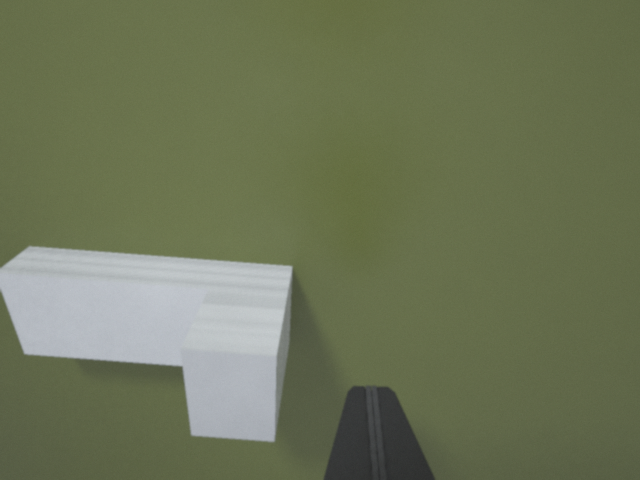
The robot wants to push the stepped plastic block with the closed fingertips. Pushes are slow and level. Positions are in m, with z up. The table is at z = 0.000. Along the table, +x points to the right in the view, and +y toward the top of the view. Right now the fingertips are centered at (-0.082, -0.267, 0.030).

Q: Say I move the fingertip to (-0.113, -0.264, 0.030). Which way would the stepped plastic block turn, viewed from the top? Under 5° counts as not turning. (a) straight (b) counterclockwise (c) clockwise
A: a

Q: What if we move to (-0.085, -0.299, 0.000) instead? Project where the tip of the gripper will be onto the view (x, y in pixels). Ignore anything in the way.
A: (349, 388)

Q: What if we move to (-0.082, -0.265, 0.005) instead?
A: (365, 320)

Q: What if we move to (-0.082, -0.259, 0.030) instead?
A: (372, 370)

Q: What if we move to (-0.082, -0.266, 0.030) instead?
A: (367, 387)
